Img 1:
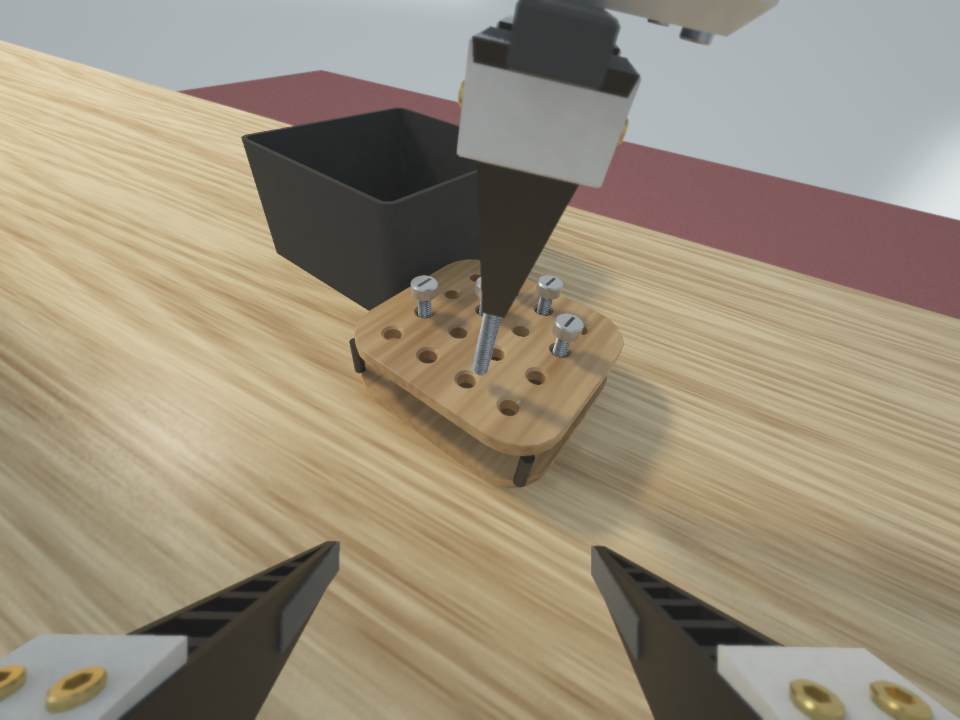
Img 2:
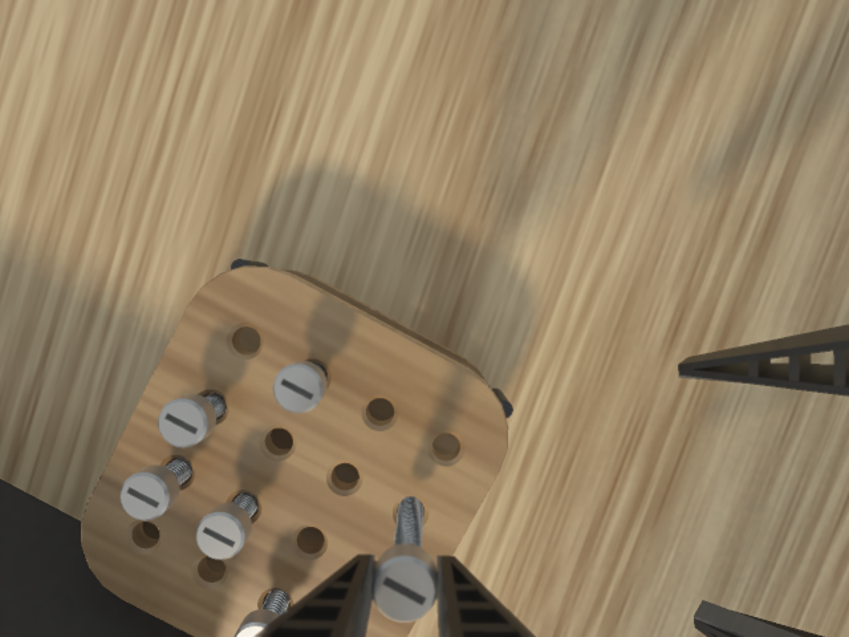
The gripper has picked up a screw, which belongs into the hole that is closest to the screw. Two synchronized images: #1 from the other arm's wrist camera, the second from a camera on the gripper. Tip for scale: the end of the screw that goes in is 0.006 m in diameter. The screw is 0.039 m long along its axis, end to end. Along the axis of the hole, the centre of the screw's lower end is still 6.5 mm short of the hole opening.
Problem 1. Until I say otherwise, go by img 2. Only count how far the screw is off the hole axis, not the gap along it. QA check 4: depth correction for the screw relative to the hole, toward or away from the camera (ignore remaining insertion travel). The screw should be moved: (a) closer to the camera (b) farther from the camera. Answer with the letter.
b
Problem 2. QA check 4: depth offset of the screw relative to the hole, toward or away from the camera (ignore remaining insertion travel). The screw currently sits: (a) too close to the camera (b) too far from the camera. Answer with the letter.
a
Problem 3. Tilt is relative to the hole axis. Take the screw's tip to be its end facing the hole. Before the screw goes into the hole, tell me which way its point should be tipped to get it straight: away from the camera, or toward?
Toward
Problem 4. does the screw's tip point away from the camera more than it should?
yes
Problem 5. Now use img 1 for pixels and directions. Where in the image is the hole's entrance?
[466, 379]
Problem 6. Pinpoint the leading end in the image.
[479, 369]
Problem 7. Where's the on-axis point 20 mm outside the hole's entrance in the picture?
[470, 340]
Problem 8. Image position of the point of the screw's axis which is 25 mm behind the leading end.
[492, 317]
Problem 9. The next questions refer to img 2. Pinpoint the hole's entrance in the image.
[410, 513]
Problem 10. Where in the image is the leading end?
[410, 507]
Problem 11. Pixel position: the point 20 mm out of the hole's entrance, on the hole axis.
[407, 553]
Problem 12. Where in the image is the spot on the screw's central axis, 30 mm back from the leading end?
[406, 566]
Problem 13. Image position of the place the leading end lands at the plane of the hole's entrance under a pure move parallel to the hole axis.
[411, 496]
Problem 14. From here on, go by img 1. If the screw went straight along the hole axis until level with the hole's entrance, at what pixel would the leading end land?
[478, 381]
